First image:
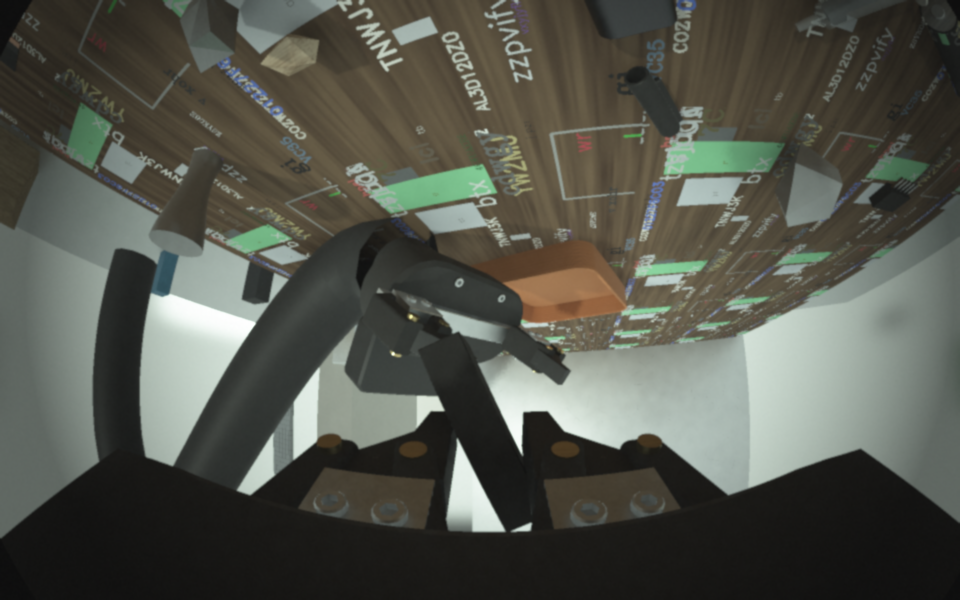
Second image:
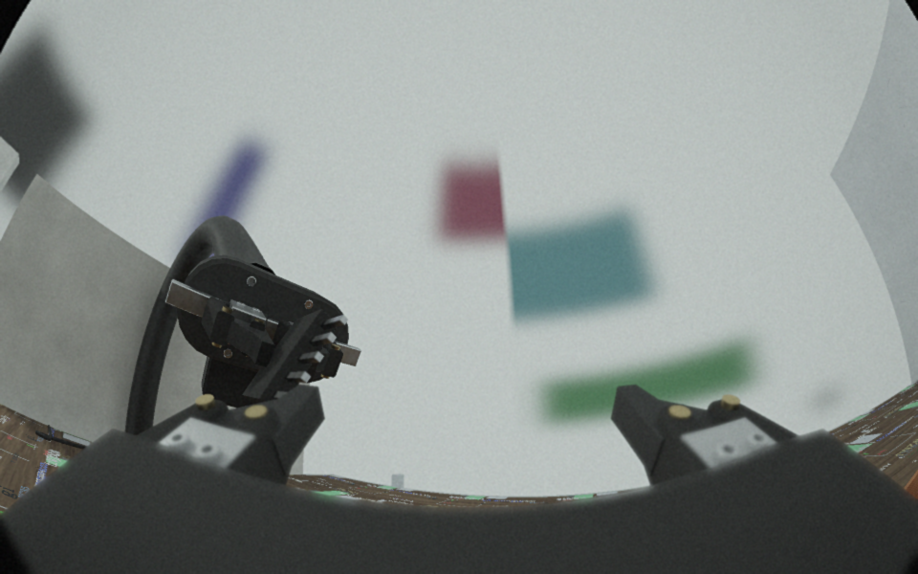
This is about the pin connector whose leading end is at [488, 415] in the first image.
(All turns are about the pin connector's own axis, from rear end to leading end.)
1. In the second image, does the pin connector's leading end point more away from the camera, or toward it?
toward
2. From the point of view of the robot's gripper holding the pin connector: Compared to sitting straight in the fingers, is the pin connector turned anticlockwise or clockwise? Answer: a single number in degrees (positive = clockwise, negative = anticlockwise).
-25
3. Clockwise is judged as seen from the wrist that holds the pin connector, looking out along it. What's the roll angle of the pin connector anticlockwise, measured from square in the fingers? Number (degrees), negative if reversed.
25
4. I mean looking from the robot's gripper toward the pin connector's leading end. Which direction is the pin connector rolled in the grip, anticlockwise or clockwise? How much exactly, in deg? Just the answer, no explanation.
anticlockwise, 25°
